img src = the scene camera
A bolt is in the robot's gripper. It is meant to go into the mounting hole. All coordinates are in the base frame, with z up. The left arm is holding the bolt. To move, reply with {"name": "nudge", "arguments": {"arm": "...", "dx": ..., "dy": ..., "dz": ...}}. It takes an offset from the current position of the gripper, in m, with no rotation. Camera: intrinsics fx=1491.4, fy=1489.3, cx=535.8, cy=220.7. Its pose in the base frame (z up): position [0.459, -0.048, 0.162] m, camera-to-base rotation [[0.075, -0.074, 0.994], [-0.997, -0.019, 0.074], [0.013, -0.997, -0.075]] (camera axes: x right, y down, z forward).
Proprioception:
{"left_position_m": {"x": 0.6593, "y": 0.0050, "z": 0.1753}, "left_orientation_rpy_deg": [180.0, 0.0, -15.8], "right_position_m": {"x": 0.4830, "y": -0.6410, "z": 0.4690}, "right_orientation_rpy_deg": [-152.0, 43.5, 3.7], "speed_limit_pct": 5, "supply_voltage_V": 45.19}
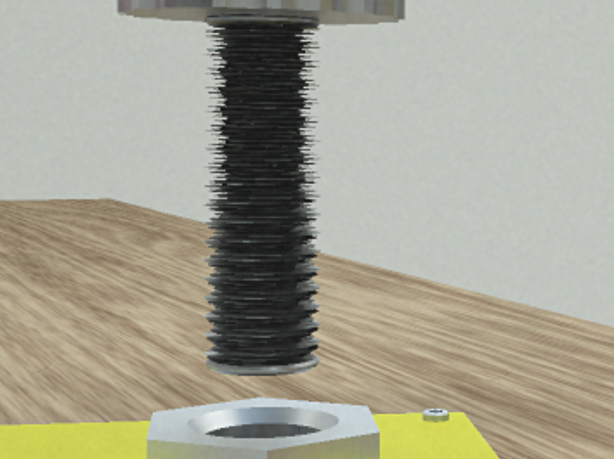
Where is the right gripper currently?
{"x": 0.4830, "y": -0.6410, "z": 0.4690}

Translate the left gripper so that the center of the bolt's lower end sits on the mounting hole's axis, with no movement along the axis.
{"name": "nudge", "arguments": {"arm": "left", "dx": 0.0000, "dy": -0.0001, "dz": 0.0000}}

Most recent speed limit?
5%
